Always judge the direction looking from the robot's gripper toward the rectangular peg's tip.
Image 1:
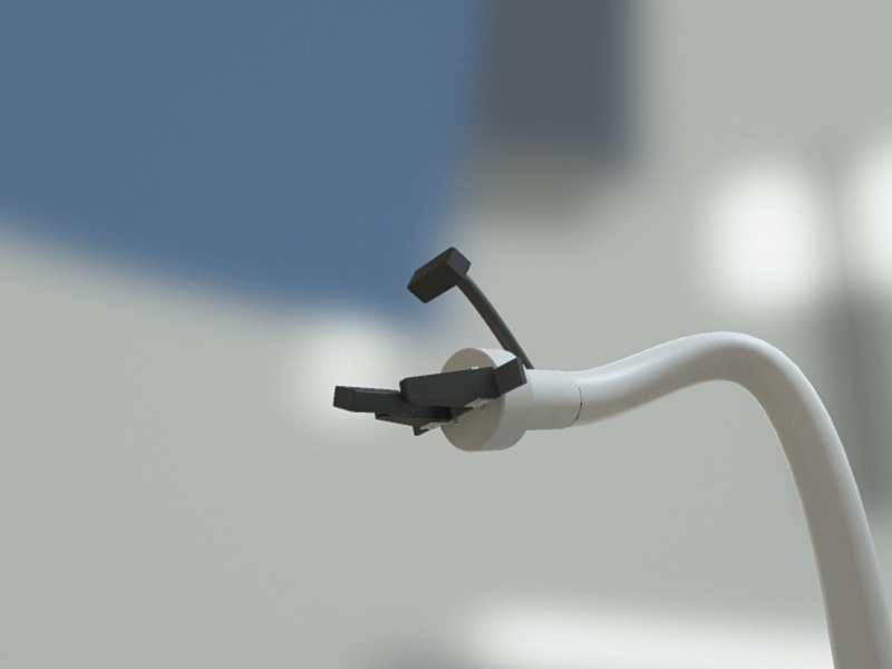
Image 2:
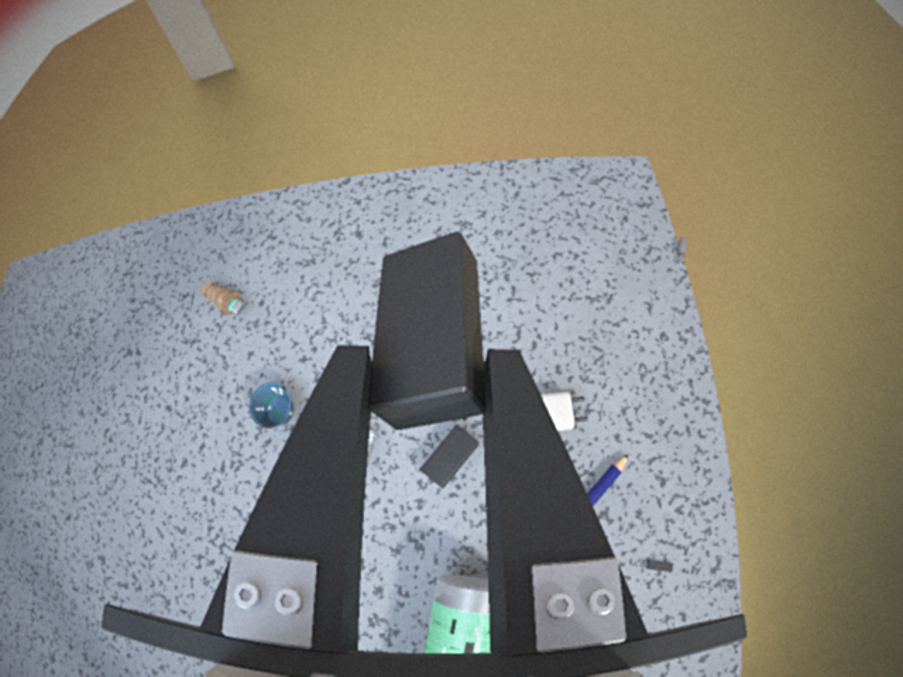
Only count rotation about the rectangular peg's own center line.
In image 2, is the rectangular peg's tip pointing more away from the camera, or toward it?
Away

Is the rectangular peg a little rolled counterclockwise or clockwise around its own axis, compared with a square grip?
Counterclockwise
